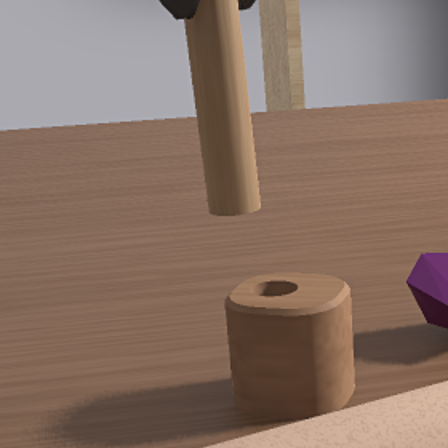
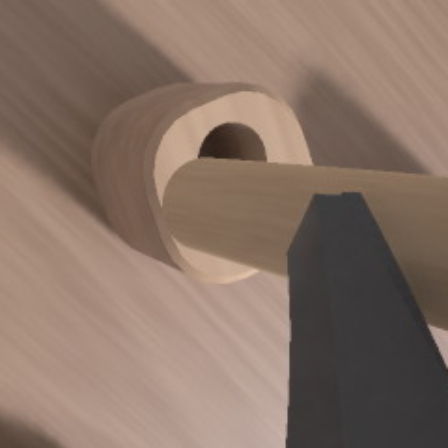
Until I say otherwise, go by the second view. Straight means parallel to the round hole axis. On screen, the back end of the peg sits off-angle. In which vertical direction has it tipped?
Up
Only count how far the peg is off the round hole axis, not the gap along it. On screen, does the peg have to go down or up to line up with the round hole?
Up
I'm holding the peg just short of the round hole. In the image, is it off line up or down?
down
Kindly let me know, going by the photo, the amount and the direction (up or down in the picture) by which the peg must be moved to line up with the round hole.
Up, 7 mm
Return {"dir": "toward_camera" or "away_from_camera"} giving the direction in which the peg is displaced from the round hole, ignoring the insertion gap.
{"dir": "toward_camera"}
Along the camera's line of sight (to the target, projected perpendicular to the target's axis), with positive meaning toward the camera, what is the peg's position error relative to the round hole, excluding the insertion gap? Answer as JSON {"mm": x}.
{"mm": 15}
